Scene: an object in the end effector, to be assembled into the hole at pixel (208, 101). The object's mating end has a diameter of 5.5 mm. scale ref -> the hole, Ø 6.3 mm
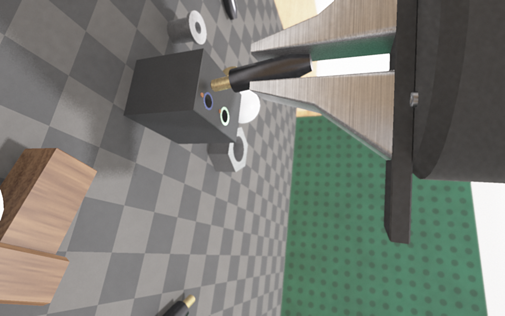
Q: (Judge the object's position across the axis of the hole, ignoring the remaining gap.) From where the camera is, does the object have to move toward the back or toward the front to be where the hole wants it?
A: front
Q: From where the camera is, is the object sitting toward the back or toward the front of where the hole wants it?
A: back
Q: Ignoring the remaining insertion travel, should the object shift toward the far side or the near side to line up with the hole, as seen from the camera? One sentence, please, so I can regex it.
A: It should shift toward the near side.
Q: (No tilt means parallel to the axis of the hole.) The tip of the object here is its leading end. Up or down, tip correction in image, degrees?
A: Up 6°
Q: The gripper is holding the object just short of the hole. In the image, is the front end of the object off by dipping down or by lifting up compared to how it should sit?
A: down
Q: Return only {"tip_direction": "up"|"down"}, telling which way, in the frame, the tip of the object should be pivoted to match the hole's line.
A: {"tip_direction": "up"}
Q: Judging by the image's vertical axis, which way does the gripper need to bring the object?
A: Down
